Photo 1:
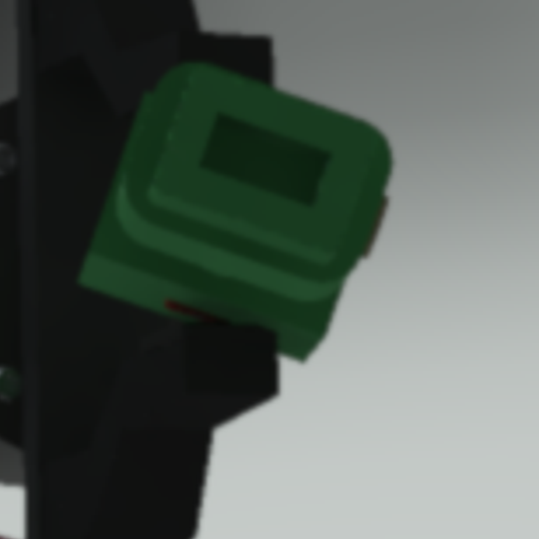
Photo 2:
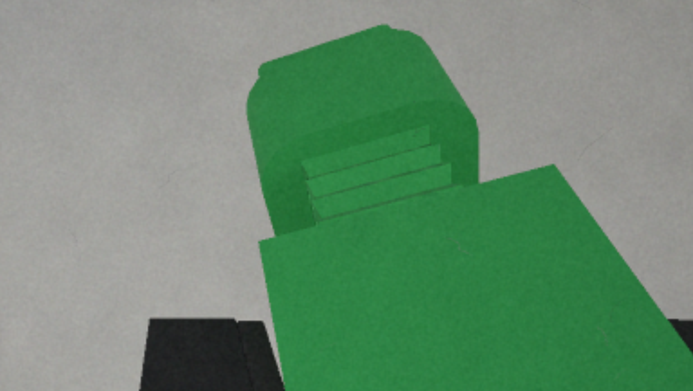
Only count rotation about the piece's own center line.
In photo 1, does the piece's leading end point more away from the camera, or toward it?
Toward
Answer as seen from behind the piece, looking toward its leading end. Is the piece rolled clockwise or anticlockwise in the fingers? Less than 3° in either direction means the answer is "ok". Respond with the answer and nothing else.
Anticlockwise
